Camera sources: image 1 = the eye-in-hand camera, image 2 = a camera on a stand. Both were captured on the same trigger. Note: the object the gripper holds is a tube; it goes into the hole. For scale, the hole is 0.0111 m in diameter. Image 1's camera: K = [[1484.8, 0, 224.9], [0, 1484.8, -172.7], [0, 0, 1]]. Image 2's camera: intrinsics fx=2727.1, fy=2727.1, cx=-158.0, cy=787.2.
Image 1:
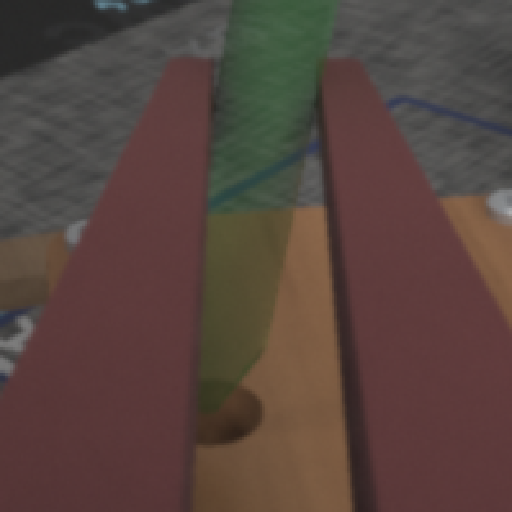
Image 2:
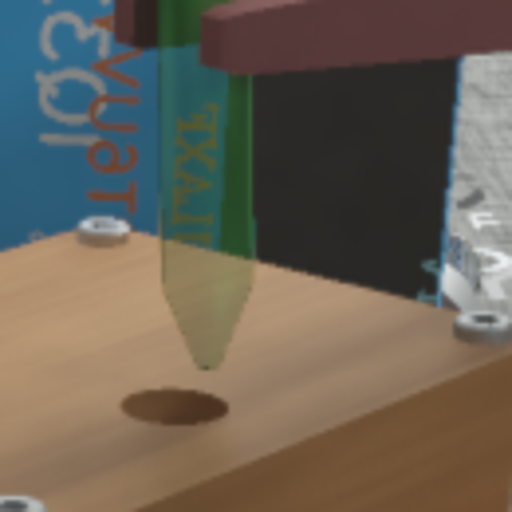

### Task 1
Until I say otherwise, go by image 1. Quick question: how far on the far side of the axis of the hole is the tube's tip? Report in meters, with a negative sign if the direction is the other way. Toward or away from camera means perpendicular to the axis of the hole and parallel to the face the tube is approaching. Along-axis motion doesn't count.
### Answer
-0.0041
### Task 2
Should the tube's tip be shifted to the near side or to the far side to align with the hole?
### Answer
Far side
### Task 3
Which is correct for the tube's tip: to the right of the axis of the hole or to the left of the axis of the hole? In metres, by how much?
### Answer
Left, 0.0004 m
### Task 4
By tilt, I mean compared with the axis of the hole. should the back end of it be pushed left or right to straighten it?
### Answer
left
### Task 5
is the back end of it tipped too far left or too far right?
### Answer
right
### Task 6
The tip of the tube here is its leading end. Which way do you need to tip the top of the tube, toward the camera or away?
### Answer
away
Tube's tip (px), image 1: [205, 406]
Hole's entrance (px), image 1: [209, 411]
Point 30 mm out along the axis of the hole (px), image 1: [208, 137]
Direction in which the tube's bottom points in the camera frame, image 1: [-0.17, 0.94, 0.30]
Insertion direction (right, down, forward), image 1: [0.00, 0.97, 0.23]
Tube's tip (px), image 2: [207, 367]
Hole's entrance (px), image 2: [174, 406]
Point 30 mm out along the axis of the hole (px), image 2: [188, 111]
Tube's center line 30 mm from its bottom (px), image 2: [205, 63]
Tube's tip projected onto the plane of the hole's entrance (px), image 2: [206, 399]
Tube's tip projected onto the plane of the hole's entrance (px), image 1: [205, 436]
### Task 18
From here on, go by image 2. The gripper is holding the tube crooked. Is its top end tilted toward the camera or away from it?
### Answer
away
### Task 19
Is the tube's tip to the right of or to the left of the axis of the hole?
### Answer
Right
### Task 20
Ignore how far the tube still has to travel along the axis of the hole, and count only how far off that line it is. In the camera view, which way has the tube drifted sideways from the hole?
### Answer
To the right
